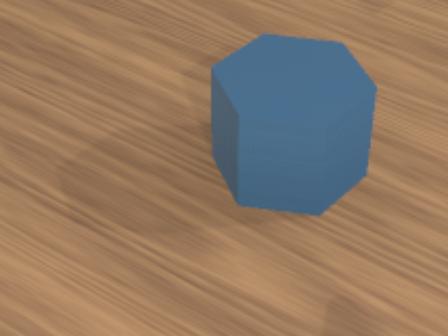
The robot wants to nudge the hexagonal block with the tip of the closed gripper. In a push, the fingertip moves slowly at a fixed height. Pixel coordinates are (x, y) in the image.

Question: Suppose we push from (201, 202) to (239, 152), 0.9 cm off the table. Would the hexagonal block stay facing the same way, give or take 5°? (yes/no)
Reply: no
